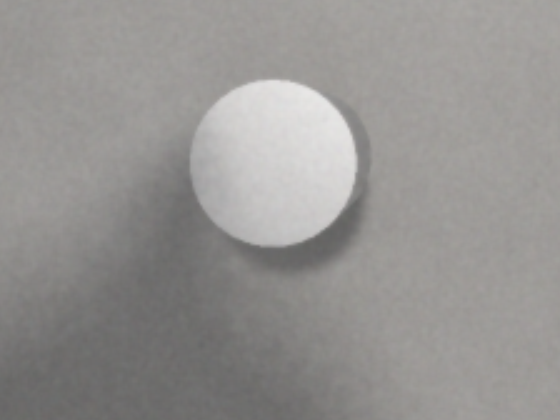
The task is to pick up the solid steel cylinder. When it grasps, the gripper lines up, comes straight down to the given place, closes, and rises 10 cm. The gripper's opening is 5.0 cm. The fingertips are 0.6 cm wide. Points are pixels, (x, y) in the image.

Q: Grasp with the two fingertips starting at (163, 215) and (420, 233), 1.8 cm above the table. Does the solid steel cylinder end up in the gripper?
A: No
